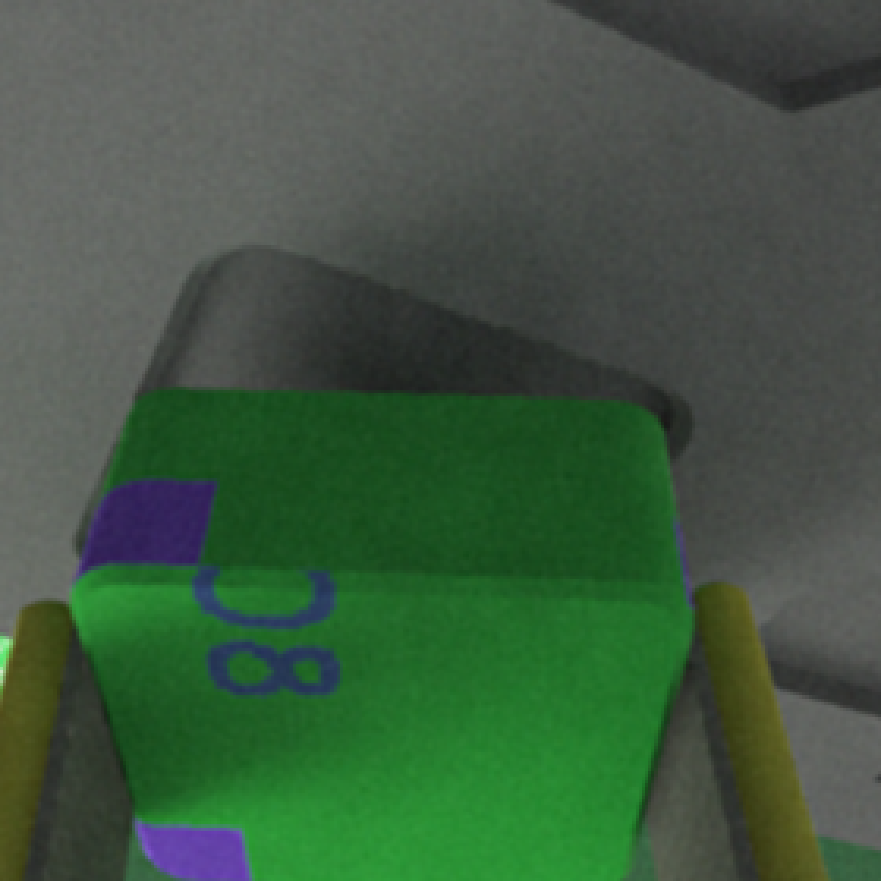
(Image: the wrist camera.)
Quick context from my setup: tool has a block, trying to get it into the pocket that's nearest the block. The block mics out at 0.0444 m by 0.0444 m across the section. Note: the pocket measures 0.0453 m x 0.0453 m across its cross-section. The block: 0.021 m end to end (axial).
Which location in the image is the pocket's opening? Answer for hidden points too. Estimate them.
[368, 494]
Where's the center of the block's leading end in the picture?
[395, 566]
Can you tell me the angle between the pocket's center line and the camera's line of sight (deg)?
48
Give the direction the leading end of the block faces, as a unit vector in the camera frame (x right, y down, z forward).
[0.04, -0.67, 0.74]
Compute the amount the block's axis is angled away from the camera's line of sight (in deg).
49
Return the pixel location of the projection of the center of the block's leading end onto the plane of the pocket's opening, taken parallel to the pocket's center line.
[395, 505]
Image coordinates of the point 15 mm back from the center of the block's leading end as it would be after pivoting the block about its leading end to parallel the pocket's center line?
[395, 707]
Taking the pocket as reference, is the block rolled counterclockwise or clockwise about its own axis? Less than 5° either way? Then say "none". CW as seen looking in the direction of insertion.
Counterclockwise
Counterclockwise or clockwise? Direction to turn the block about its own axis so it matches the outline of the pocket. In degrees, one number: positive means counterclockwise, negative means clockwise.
-26
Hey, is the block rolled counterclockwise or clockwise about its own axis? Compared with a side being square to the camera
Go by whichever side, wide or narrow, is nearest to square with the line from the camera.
Counterclockwise
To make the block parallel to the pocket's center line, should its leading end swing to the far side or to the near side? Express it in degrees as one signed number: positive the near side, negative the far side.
2
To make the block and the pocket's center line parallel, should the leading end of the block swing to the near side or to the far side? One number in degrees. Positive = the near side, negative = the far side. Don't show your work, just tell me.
2
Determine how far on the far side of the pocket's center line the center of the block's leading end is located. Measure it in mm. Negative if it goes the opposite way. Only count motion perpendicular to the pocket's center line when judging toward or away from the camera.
2
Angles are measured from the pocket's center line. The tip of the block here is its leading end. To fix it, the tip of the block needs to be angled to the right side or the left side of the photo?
It needs to be angled to the left side.
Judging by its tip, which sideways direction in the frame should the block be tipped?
Left
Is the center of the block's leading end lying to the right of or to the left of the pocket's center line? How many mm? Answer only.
3 mm right
